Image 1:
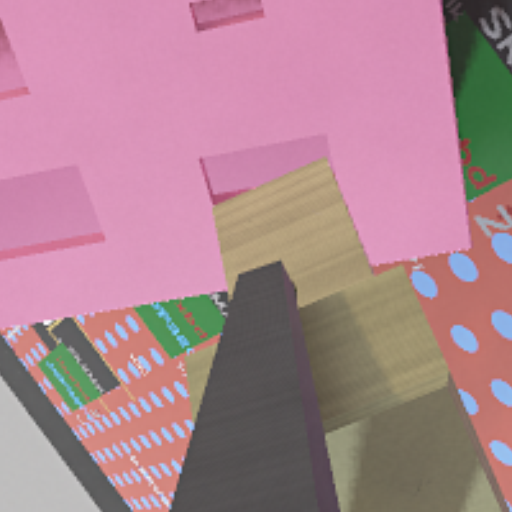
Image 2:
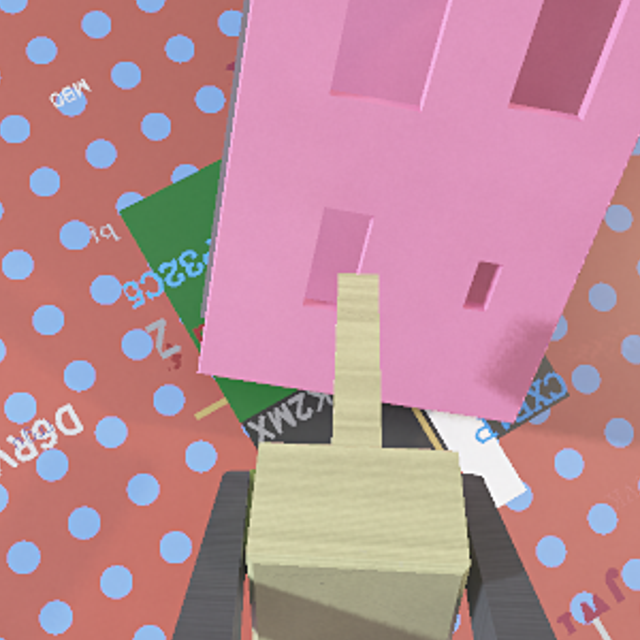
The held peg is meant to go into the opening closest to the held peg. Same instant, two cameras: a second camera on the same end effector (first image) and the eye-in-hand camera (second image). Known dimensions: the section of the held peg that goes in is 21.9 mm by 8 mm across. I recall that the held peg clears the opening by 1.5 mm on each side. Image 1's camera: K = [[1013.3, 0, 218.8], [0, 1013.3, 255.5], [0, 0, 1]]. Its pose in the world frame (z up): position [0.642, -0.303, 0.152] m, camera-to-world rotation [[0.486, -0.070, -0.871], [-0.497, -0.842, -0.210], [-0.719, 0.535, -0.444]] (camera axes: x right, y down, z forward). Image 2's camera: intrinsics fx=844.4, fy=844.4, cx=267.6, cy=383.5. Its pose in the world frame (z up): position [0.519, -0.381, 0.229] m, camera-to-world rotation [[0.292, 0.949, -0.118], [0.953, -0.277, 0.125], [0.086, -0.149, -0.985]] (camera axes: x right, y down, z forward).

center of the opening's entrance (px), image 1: (267, 170)
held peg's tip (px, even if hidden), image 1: (275, 196)
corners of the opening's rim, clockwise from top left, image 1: (198, 158), (326, 133), (336, 181), (212, 205)
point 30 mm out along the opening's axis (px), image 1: (267, 261)
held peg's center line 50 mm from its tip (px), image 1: (331, 384)
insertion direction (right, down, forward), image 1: [0.04, -0.59, 0.81]
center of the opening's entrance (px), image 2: (337, 262)
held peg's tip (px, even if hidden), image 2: (355, 312)
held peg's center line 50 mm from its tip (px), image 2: (353, 503)
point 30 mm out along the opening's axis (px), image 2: (340, 335)
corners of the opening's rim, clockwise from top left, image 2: (324, 207), (374, 215), (349, 313), (302, 305)
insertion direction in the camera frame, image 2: [0.04, -0.59, 0.81]
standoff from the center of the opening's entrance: 16 mm
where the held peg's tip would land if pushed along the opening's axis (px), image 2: (353, 274)
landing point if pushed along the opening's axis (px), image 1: (275, 149)

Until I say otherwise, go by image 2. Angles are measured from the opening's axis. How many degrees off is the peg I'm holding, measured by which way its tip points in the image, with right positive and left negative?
3°

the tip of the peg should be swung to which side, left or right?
left

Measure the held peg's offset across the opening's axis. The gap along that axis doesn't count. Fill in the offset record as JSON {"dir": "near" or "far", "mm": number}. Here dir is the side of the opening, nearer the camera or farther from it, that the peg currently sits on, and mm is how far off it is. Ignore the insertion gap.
{"dir": "far", "mm": 3}

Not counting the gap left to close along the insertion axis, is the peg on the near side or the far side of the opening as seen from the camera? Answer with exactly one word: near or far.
far

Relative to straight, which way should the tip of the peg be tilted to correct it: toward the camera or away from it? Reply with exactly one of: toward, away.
away

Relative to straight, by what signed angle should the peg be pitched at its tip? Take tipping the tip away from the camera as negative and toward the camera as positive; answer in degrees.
-8°

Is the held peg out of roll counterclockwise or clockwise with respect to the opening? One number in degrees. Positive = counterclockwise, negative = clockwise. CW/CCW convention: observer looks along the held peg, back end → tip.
10

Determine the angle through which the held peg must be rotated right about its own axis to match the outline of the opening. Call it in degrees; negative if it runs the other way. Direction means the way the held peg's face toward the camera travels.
10
